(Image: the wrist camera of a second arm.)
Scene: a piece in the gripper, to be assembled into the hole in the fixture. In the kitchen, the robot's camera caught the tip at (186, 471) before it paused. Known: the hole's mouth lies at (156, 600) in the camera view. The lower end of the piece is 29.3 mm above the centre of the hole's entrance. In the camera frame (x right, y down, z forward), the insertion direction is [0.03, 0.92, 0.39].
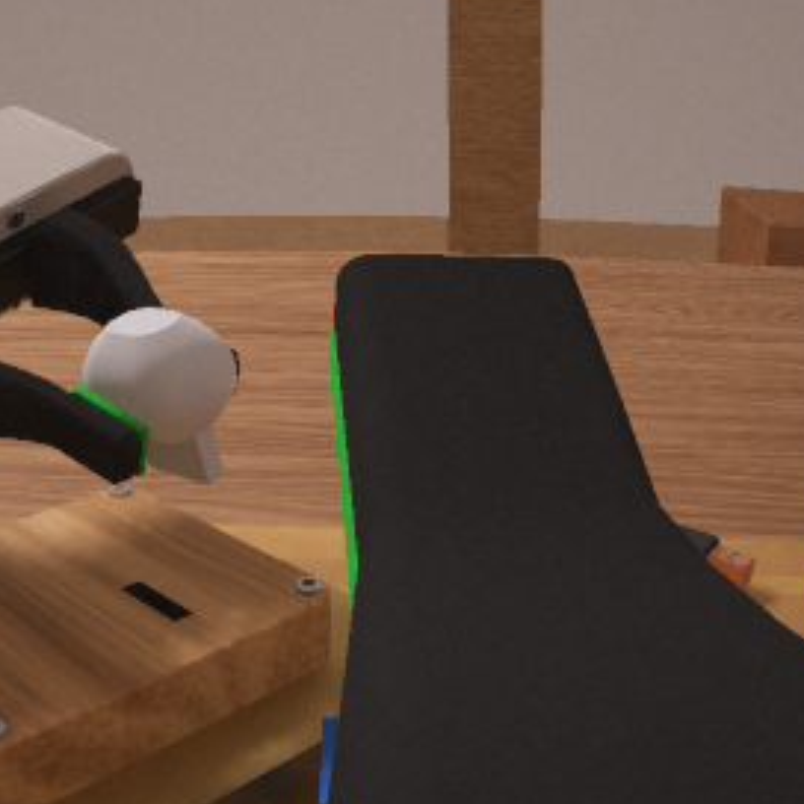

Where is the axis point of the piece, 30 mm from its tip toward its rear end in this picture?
(147, 337)
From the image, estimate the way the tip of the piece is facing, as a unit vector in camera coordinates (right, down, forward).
[0.21, 0.85, 0.48]
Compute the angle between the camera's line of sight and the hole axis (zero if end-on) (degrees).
61°
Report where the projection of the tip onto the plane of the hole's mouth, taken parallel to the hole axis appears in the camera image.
(195, 598)
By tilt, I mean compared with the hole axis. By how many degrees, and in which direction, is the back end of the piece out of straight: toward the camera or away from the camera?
5°, toward the camera
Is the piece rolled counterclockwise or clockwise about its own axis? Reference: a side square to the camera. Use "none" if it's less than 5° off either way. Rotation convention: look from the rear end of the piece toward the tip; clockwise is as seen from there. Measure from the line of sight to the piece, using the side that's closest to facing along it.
Counterclockwise
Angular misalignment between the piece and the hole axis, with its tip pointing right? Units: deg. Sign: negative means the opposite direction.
11
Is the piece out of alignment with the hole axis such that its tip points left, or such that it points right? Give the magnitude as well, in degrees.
Right, 11°
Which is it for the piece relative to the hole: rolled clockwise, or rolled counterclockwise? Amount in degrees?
Counterclockwise, 4°
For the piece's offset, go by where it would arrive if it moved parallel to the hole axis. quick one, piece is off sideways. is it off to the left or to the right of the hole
to the right
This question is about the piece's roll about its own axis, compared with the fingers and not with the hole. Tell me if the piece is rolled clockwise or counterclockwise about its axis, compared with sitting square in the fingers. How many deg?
Clockwise, 9°
